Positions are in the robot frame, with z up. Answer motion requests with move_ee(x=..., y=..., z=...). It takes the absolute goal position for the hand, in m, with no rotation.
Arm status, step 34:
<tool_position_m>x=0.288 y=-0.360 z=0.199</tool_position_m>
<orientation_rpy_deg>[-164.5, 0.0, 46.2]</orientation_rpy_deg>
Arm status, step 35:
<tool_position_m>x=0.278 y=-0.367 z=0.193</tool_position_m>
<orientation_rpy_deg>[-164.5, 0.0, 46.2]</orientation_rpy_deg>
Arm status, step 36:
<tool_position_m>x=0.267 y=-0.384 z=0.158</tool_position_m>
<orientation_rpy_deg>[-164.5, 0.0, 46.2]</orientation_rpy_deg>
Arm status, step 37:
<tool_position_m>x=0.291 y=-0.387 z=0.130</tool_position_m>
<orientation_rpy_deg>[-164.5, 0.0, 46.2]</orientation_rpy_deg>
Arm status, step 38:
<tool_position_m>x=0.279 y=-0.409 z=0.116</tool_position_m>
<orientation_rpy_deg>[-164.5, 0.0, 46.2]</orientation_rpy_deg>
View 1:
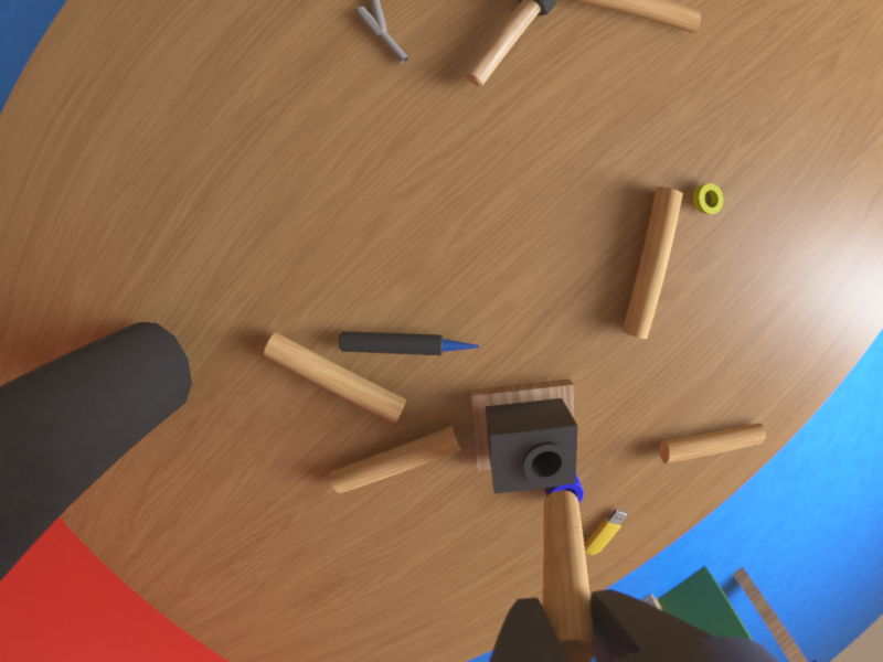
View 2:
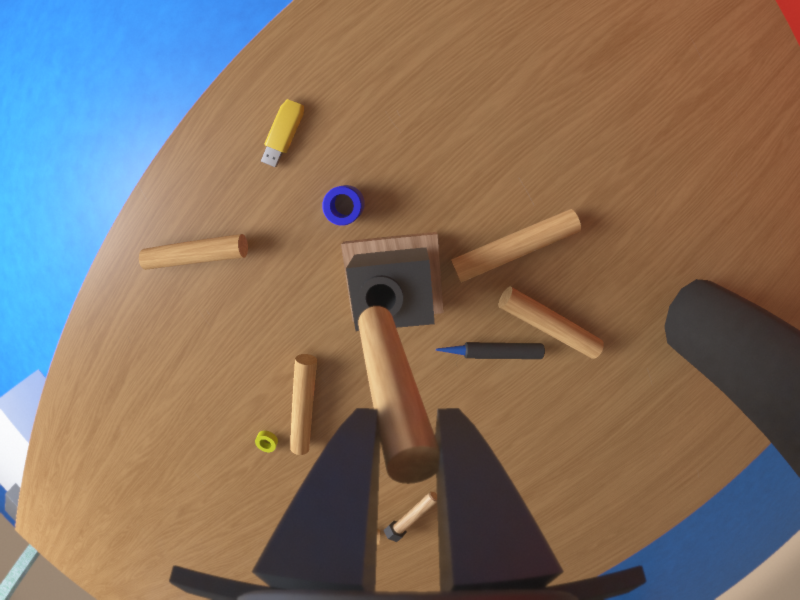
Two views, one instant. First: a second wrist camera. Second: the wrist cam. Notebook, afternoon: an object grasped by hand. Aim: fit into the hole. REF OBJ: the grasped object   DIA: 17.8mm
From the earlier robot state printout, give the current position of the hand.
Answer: x=0.279 y=-0.409 z=0.116
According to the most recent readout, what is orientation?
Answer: [-164.5, 0.0, 46.2]
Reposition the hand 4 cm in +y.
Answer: move_ee(x=0.279, y=-0.369, z=0.116)
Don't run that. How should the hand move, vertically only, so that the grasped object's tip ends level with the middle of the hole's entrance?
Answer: move_ee(x=0.279, y=-0.409, z=0.078)
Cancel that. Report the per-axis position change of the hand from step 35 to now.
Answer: x=0.001 y=-0.042 z=-0.077
